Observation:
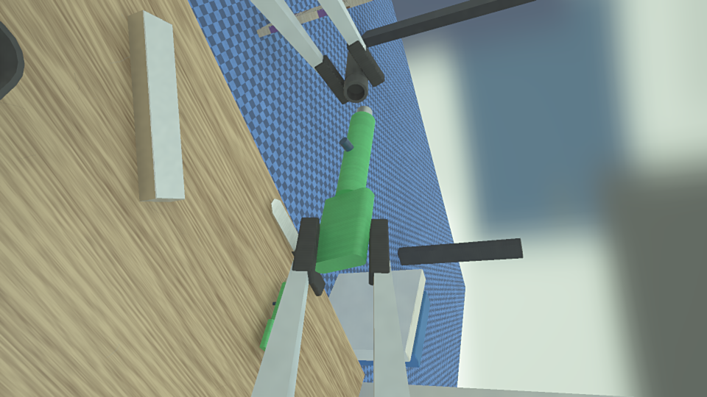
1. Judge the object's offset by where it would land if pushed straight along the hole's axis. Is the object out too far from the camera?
Yes
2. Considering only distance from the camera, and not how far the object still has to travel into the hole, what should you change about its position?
Move it closer to the camera
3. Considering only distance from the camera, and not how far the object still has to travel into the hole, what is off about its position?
It is too far from the camera
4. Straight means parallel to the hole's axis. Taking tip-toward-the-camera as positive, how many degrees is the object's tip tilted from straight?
9 degrees
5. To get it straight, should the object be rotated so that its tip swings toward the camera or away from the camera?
Away from the camera
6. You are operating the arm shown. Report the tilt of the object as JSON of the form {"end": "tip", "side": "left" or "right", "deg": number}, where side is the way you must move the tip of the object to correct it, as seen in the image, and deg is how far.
{"end": "tip", "side": "left", "deg": 5}
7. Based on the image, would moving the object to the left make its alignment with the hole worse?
No
